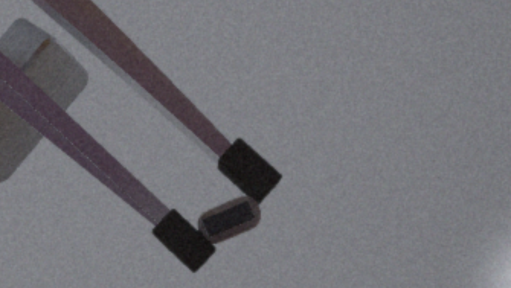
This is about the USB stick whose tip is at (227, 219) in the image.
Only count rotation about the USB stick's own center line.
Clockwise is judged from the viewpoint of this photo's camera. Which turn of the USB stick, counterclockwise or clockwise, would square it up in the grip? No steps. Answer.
counterclockwise
